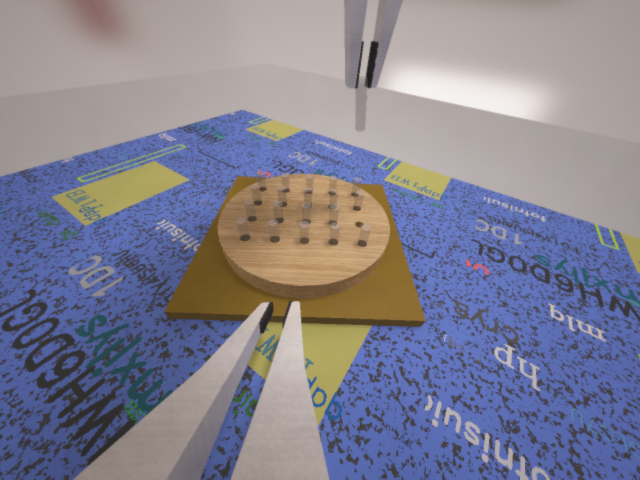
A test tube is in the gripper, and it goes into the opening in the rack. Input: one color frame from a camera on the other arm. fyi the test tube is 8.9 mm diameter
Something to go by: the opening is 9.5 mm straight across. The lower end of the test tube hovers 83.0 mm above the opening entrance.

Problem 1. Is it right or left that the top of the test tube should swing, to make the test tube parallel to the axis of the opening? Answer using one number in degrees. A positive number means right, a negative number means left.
+7.6
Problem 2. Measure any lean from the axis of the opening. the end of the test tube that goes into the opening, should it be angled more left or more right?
left
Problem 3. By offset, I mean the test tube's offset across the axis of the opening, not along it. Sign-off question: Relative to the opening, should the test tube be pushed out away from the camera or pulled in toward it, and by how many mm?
In toward the camera, 26.3 mm
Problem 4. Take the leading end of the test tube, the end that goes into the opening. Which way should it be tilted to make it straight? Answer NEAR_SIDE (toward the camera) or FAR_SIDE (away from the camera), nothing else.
NEAR_SIDE
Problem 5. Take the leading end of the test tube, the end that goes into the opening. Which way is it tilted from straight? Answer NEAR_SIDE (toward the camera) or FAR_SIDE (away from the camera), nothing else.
FAR_SIDE
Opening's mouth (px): [359, 224]
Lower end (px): [360, 129]
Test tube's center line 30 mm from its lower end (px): [361, 89]
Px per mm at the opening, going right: 1.0
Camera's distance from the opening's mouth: 24.0 cm
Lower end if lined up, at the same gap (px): [377, 143]
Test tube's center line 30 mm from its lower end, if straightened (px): [367, 88]
